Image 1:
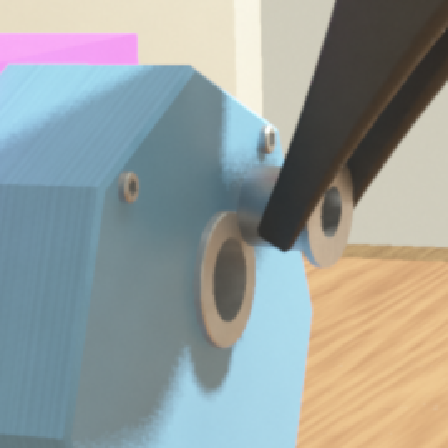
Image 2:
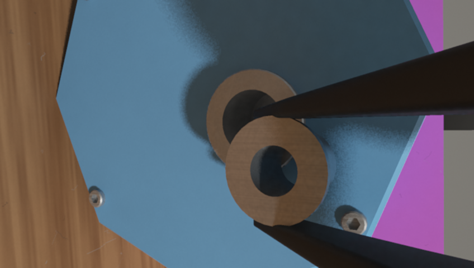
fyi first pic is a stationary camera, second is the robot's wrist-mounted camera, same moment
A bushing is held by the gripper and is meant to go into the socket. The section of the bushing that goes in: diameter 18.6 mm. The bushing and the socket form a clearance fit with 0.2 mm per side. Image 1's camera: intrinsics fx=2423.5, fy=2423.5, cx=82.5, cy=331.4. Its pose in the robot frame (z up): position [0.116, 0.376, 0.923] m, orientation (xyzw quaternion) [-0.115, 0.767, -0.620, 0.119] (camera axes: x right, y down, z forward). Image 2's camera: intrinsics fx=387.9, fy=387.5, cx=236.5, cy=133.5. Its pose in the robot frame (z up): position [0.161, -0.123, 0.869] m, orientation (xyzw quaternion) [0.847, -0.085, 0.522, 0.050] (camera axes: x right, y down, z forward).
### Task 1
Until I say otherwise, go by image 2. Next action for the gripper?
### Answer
Swing the bushing's back end 4° toward the bottom of the picture, pivoting on its leading end. Move the bushing 14.5 mm toward the top of the picture and 12.3 mm to the far side. Then guide it straight in.

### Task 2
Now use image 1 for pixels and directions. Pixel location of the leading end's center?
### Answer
(255, 205)

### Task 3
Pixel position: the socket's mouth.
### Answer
(229, 279)

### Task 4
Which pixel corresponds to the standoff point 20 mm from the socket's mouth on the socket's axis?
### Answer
(313, 284)

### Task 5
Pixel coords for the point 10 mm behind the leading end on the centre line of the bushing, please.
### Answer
(295, 208)

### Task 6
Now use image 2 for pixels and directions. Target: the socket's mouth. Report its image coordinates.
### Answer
(251, 122)

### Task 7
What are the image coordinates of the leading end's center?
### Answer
(301, 164)

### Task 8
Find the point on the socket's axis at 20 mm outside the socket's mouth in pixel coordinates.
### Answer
(217, 126)

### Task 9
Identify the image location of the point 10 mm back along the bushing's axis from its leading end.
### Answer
(287, 167)

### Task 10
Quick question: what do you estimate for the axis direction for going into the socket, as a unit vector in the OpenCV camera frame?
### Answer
[0.45, -0.07, 0.89]

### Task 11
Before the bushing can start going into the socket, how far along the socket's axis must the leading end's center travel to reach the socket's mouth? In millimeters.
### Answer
1.9 mm

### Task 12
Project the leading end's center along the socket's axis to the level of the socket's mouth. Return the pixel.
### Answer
(303, 163)

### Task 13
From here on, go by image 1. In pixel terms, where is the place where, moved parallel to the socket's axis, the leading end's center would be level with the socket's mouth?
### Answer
(247, 204)
